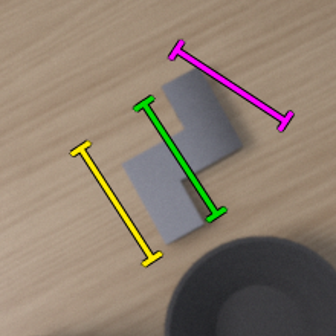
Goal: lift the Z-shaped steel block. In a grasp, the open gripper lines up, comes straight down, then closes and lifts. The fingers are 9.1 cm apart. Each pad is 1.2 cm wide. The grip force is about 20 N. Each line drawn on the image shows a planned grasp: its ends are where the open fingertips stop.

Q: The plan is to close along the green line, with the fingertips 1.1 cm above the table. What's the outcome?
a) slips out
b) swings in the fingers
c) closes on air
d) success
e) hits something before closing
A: d
